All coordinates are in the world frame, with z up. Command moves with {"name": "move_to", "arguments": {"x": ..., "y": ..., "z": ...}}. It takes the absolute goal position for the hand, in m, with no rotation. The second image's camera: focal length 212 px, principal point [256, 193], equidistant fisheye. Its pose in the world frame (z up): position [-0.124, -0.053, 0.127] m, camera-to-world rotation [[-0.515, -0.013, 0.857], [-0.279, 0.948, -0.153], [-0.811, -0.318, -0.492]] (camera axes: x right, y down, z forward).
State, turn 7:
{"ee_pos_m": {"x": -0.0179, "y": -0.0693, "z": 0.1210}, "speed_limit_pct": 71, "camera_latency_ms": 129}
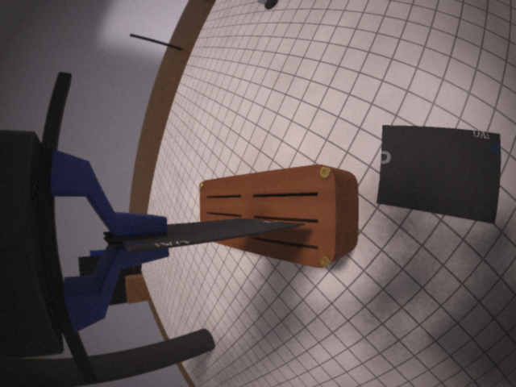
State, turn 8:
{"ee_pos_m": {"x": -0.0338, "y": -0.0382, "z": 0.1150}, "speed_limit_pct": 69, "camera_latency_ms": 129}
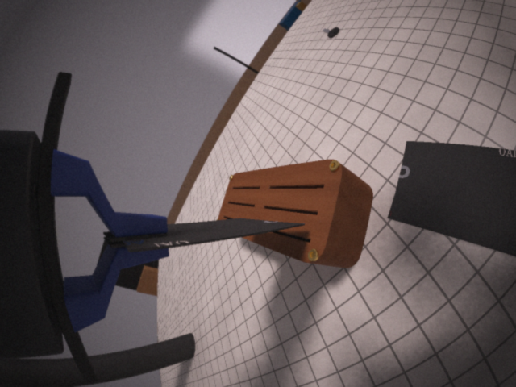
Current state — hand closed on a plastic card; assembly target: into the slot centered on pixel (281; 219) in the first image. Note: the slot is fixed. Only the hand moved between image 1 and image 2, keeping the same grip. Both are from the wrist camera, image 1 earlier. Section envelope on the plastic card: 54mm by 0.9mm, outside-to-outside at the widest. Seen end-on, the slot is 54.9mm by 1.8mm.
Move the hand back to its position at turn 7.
{"name": "move_to", "arguments": {"x": -0.0179, "y": -0.0693, "z": 0.1210}}
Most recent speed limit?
69%
